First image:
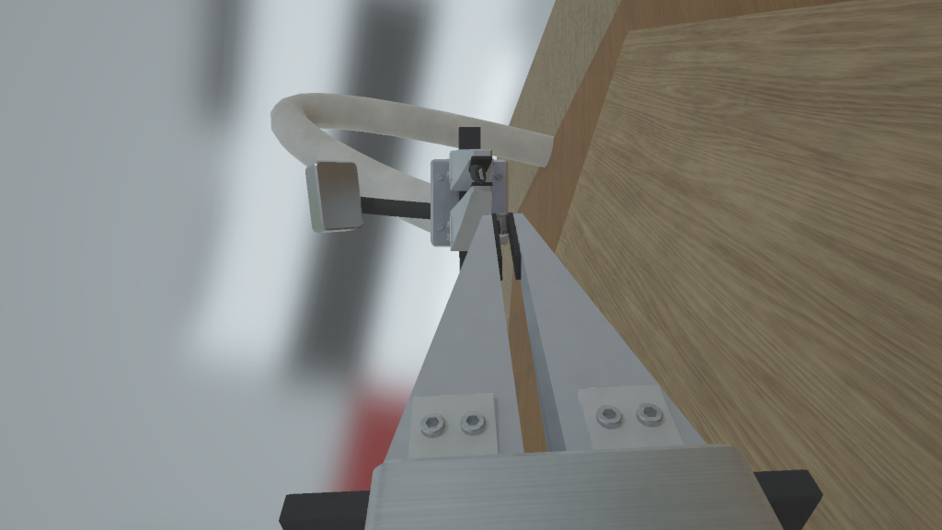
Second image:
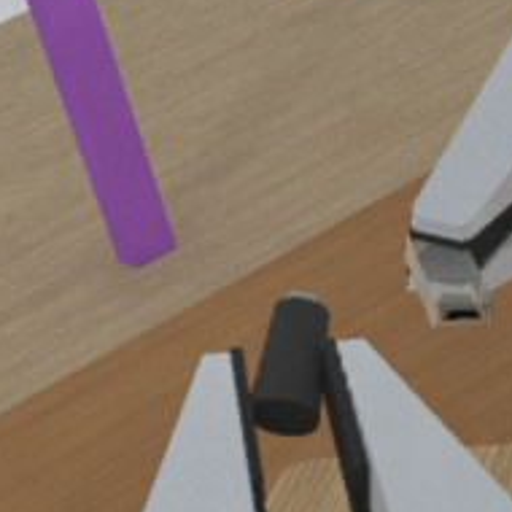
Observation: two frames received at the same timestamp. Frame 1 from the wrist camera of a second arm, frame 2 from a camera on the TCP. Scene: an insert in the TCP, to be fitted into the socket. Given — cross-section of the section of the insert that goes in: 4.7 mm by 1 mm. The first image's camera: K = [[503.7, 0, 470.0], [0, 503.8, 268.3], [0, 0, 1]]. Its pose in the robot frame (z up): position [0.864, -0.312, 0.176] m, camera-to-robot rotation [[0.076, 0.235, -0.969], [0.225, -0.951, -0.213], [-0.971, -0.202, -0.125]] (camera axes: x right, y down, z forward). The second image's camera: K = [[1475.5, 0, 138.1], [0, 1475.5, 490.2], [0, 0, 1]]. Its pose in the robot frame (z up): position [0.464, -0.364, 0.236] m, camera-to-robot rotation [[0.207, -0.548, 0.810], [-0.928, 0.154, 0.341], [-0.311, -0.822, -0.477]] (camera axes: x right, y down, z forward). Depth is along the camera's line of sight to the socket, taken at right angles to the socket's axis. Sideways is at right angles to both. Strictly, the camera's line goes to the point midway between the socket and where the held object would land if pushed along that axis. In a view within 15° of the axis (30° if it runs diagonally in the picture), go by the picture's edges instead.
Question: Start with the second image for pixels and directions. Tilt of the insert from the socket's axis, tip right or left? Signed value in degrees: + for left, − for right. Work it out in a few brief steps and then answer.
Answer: Tip at (304, 295)
30 mm back along its center line: (285, 404)
If it were straight, that would be at (332, 406)
The difference has a component of 43.4 px left
At about 8.18 px/mm, that's 43.4 / 8.18 = 5.3 mm
Its rear end leans asin(5.3 / 30) = 10° that way, so its tip points right
Answer: -10
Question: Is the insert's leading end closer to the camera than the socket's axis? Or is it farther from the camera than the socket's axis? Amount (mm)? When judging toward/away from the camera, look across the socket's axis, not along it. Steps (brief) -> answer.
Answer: Tip at (304, 295), socket at (462, 314)
Gap along the axis ≈ 1.0 mm
Pushed straight in, it lands at (303, 292)
Its miss has a component of 74.8 px closer to the camera
Scale that way ≈ 6.22 px/mm
Offset = 74.8 / 6.22 = 12.0 mm
Answer: closer, 12.0 mm
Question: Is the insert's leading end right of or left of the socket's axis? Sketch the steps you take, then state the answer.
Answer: Tip at (304, 295), socket at (462, 314)
Gap along the axis ≈ 1.0 mm
Pushed straight in, it lands at (303, 292)
Its miss has a component of 143.1 px left
Scale that way ≈ 7.23 px/mm
Offset = 143.1 / 7.23 = 19.8 mm
Answer: left
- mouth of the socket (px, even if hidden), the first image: (496, 227)
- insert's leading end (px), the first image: (481, 174)
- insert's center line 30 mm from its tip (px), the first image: (476, 173)
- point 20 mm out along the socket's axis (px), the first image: (492, 230)
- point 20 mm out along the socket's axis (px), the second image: (493, 385)
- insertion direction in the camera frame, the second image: [-0.02, -0.56, 0.83]
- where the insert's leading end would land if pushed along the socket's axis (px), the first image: (482, 174)
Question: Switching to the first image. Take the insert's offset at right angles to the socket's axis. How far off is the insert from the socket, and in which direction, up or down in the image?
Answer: 22.3 mm up
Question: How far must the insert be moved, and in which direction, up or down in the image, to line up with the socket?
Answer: 22.3 mm down
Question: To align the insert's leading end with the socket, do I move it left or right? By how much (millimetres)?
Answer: right, 6.3 mm
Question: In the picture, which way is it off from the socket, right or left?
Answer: left
